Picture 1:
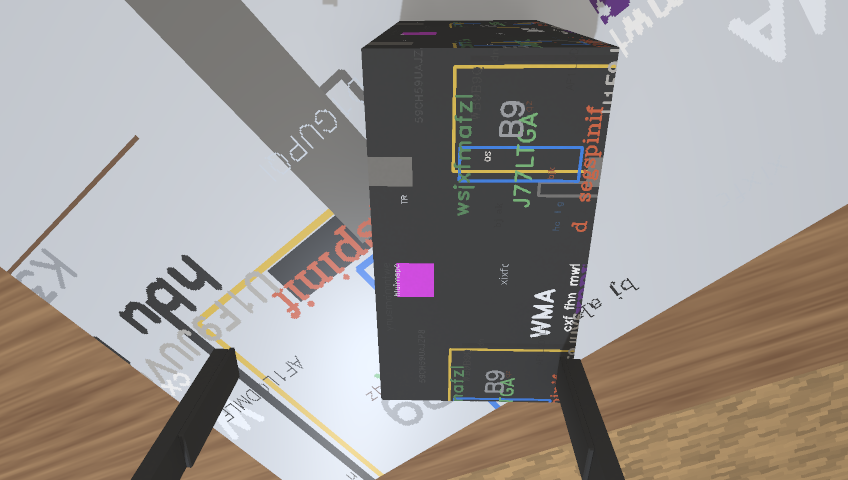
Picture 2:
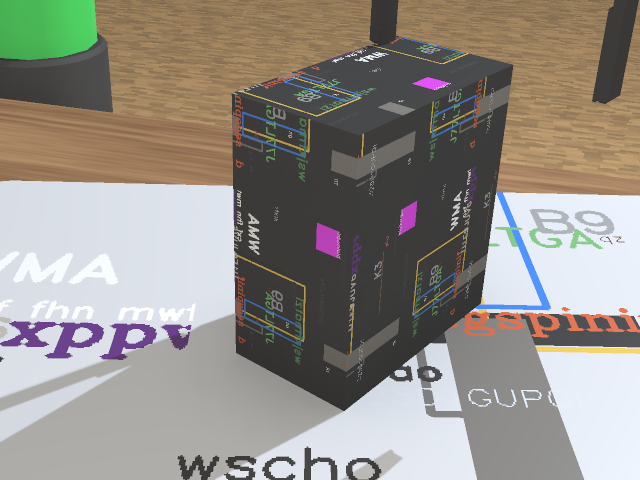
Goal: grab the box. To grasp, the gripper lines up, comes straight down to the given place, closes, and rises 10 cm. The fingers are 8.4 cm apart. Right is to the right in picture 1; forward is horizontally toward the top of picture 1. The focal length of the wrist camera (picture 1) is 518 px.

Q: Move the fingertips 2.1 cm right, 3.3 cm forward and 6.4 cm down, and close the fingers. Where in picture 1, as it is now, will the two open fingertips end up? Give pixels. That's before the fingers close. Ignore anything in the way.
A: [349, 167] and [592, 172]

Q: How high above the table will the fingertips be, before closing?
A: 3.6 cm

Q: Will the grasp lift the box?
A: Yes

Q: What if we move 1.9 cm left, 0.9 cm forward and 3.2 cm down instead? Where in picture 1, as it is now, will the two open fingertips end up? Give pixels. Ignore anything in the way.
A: [210, 270] and [478, 277]
